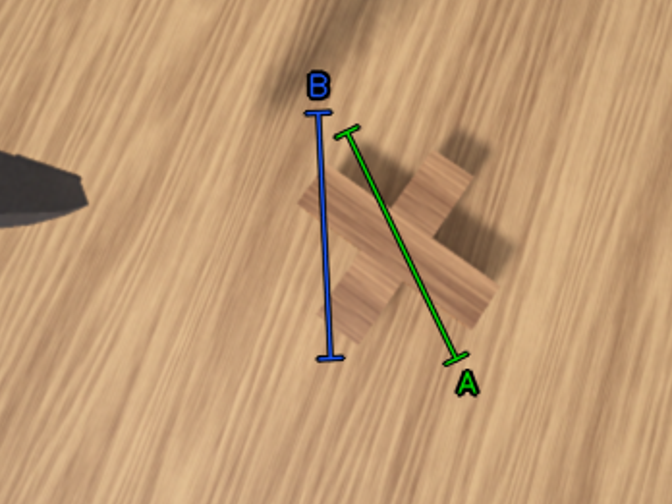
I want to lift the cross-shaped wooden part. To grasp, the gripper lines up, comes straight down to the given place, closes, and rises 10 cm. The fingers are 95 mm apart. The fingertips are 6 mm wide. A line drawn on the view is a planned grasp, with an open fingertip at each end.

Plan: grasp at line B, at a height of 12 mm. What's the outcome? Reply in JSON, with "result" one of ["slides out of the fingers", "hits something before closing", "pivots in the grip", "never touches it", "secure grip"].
{"result": "slides out of the fingers"}
